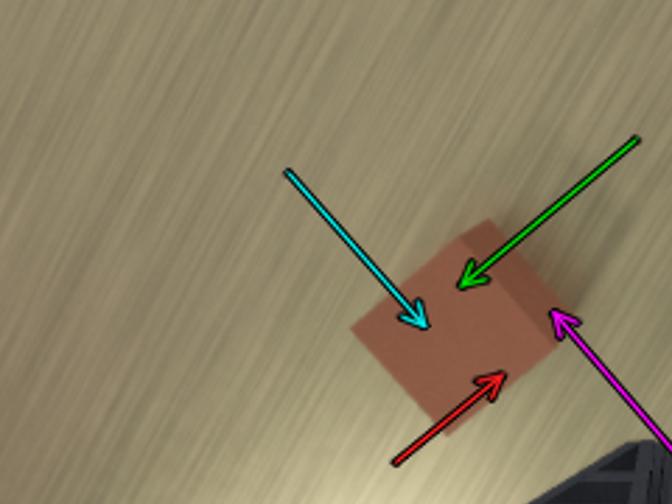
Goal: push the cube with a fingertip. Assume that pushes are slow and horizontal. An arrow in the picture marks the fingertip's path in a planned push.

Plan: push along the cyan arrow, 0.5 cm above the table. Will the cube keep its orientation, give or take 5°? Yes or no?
No
